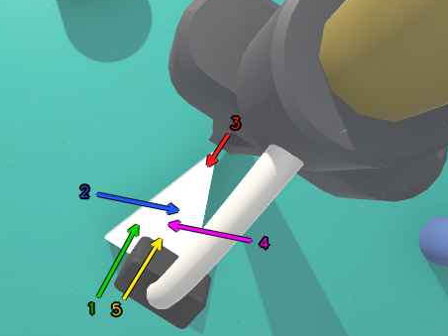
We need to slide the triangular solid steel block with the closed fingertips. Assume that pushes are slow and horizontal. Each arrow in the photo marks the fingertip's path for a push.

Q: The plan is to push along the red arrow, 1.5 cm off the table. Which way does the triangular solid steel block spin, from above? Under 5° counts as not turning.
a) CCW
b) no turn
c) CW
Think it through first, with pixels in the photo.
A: The push goes from [227, 135] to [208, 164].
In the photo, it goes mostly down.
The center of mass is at [169, 224].
The push's line passes through the center of mass.
Pushing down, through the center of mass, slides it with almost no turn.
Answer: b
